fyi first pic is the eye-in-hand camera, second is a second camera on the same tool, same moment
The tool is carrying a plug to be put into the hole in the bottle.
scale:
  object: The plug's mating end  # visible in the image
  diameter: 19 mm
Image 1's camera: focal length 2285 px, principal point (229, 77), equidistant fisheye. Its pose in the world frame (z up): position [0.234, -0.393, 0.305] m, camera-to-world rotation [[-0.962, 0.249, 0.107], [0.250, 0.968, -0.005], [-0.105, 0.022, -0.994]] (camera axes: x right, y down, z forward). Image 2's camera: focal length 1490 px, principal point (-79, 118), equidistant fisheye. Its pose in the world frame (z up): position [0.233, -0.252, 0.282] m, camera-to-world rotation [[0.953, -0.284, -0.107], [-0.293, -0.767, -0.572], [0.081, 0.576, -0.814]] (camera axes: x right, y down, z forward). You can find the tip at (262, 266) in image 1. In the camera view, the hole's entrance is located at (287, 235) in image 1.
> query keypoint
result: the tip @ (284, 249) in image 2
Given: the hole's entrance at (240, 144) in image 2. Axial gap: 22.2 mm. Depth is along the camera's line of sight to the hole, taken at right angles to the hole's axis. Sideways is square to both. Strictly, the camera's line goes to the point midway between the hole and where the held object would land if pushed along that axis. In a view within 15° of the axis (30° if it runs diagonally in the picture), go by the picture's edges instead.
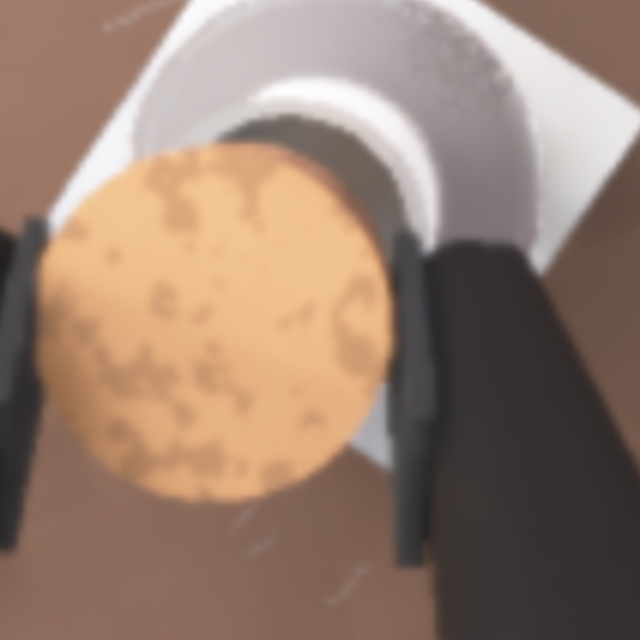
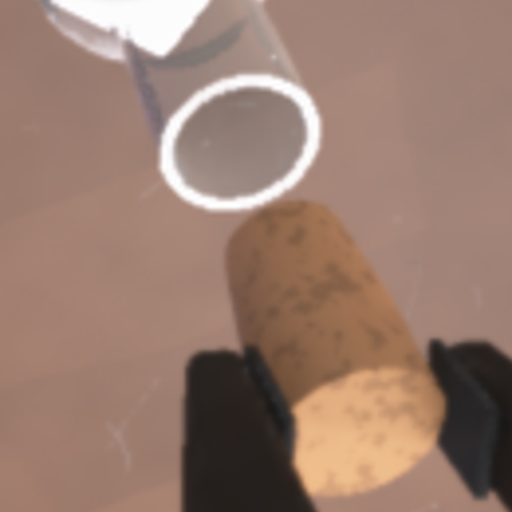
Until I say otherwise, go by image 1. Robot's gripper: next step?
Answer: It's lined up and straight, so guide it straight in.
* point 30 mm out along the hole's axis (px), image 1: (251, 276)
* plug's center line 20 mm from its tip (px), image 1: (231, 300)
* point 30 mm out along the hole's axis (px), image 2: (301, 292)
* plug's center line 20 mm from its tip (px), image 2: (330, 361)
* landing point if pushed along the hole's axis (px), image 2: (240, 143)
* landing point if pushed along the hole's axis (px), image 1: (287, 236)
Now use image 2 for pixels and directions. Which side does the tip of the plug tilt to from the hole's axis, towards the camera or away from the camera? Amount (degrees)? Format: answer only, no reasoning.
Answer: 0 degrees
